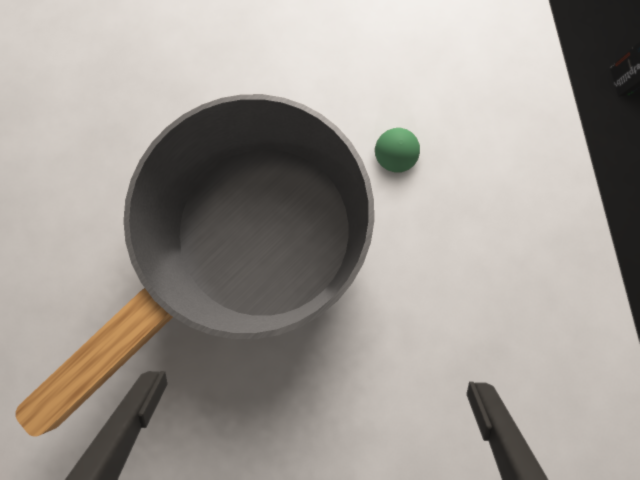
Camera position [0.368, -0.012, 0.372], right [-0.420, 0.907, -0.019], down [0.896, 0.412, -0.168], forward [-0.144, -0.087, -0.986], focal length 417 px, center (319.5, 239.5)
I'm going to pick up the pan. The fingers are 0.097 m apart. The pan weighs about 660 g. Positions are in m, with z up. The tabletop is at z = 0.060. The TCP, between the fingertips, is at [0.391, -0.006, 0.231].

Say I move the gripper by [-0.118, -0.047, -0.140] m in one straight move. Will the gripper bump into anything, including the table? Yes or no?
No
